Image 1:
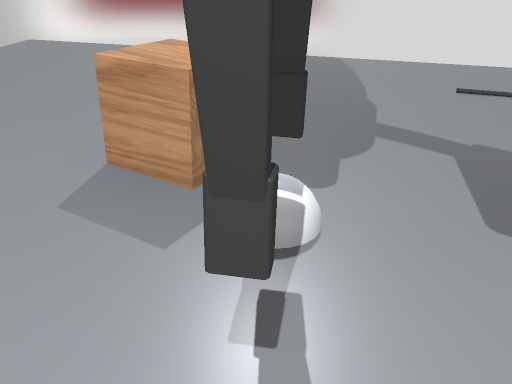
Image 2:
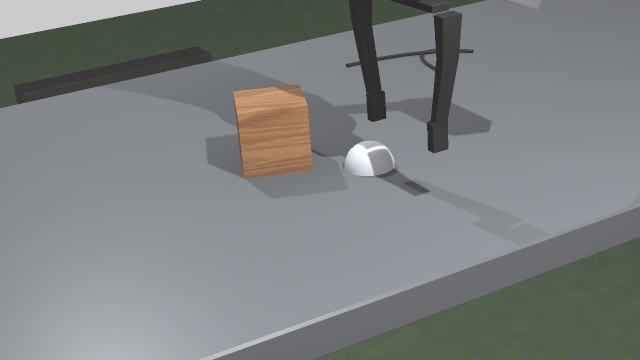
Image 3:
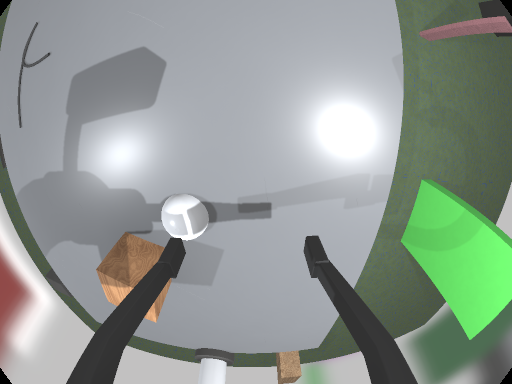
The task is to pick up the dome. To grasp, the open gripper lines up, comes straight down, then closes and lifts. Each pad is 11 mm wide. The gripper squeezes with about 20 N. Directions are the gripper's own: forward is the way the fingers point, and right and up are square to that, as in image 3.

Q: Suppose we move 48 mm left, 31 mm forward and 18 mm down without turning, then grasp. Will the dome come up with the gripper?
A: No.

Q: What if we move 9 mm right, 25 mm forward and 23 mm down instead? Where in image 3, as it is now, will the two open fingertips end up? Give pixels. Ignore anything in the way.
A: (209, 247) and (305, 245)

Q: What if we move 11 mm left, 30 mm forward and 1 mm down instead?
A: (182, 222) and (281, 220)

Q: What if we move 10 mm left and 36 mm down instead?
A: (183, 279) and (285, 280)
